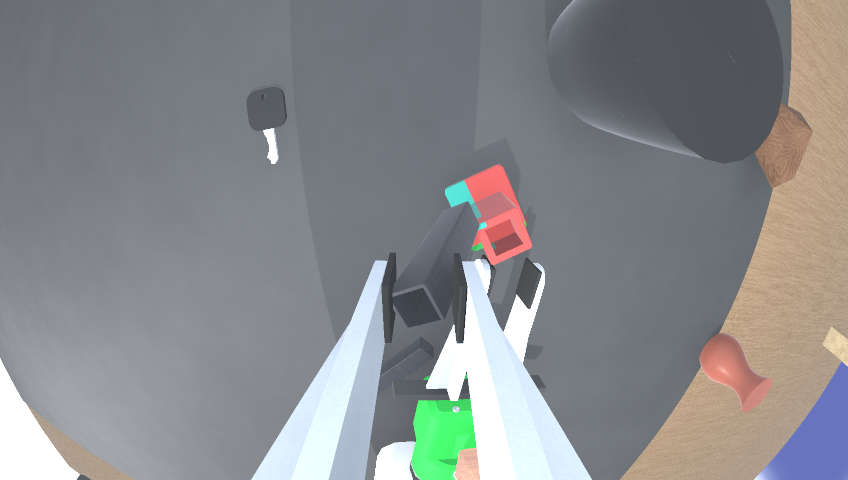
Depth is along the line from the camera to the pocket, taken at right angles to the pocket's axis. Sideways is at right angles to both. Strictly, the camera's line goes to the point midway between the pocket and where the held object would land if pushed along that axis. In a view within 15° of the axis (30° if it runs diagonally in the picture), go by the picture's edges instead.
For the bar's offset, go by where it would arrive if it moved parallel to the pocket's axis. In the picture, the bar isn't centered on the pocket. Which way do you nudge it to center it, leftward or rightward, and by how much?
Rightward, 16.2 mm
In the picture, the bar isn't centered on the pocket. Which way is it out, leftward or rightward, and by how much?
Leftward, 16.2 mm
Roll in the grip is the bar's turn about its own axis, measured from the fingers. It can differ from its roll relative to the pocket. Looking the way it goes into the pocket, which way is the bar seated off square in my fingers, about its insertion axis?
Counterclockwise
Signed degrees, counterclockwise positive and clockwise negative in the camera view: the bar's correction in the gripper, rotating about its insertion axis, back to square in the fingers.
-28°
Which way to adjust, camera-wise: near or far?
Far.
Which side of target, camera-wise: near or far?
Near.
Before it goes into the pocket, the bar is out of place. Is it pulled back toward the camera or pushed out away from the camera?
Pulled back
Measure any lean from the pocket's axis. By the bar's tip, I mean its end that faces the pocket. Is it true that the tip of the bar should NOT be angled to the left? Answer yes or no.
no
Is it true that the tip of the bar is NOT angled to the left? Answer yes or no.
yes
